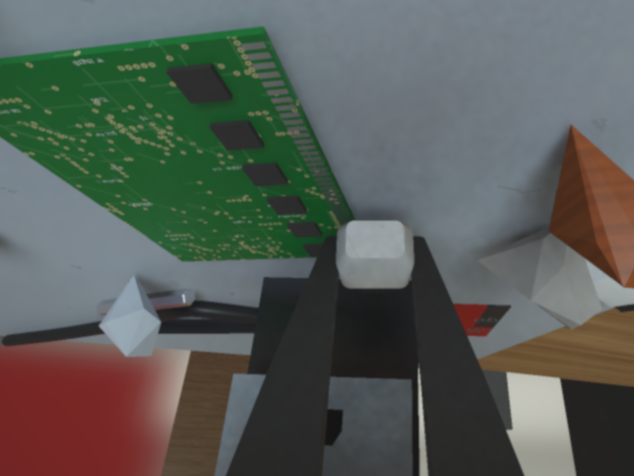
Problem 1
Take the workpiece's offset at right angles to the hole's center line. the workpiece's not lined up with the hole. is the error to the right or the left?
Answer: to the right
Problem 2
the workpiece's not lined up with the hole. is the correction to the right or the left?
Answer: to the left
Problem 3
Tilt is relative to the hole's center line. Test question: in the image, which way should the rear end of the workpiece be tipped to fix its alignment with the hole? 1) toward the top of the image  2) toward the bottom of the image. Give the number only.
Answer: 1
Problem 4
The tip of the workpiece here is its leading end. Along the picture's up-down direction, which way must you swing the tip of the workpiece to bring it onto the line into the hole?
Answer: Downward
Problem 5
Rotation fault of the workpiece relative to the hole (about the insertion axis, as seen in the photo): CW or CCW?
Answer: CCW
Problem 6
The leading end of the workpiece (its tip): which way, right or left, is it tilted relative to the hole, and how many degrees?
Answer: Left, 2°
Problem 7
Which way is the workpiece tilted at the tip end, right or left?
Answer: Left
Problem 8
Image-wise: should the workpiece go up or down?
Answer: Down
